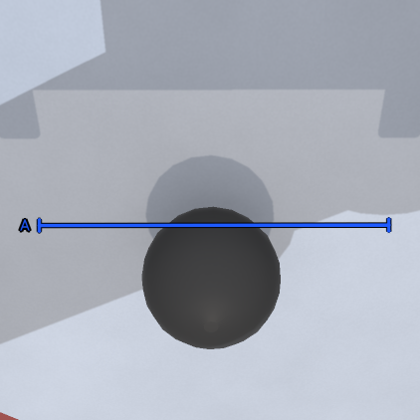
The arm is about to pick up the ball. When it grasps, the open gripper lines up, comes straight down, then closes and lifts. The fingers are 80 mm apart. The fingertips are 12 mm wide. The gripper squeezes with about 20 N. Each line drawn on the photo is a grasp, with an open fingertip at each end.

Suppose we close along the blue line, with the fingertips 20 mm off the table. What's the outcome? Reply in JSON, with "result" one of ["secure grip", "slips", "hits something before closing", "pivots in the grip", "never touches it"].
{"result": "slips"}
